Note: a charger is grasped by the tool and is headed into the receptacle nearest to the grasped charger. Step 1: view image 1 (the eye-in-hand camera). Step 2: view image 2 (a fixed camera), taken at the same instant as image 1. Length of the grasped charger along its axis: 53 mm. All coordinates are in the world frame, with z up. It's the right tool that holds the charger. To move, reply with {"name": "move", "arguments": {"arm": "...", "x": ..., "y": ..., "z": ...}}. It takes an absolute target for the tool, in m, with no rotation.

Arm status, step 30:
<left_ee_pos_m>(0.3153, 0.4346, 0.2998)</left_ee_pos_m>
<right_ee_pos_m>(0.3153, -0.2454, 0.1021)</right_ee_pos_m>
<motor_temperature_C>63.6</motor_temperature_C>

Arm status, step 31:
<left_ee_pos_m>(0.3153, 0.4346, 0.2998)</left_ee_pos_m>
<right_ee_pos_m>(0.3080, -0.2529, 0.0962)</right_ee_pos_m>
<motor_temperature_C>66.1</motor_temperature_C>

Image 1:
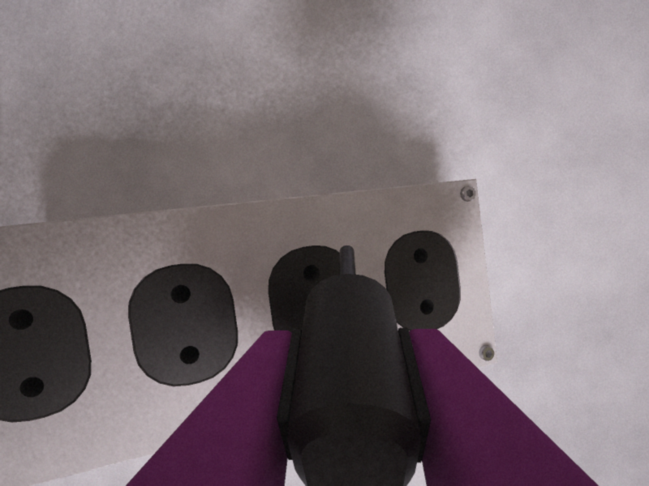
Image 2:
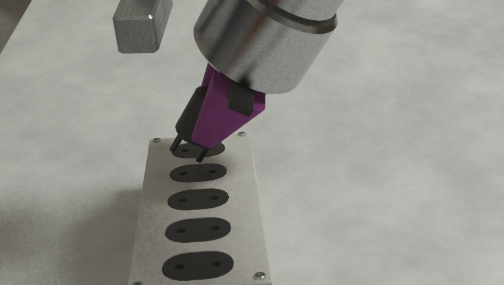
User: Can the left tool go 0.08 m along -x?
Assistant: {"name": "move", "arguments": {"arm": "left", "x": 0.2353, "y": 0.4346, "z": 0.2998}}
